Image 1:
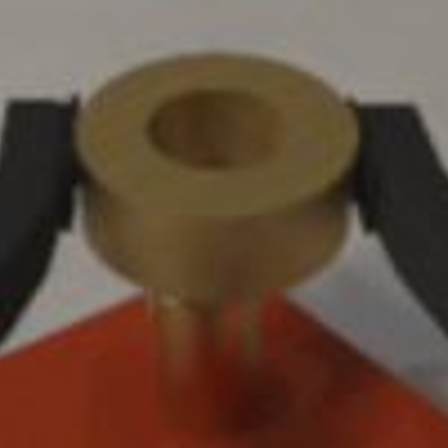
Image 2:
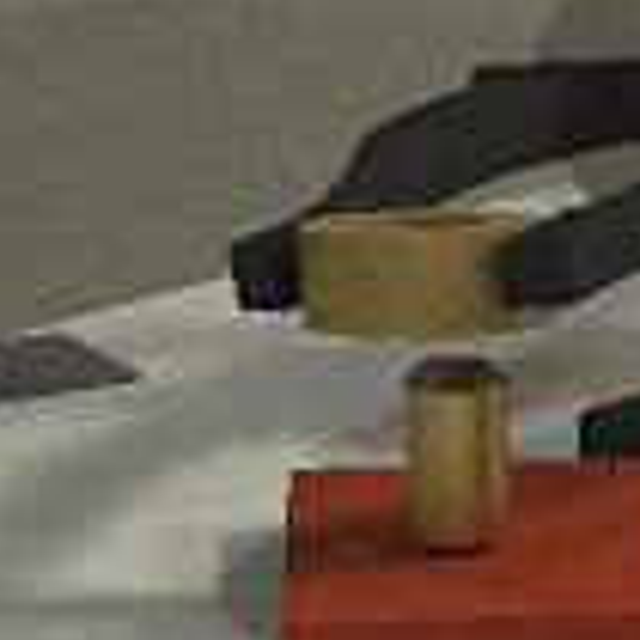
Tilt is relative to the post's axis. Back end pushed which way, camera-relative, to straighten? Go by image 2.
Toward the camera.
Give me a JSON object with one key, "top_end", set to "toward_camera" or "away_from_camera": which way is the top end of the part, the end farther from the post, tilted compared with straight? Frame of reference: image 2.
{"top_end": "away_from_camera"}
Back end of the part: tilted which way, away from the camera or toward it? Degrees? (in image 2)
Away from the camera, 6.7°
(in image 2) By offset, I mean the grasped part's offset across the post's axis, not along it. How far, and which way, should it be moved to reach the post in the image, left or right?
3.2 mm right
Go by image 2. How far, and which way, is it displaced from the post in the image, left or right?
3.2 mm left
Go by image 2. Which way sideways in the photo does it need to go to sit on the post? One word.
right
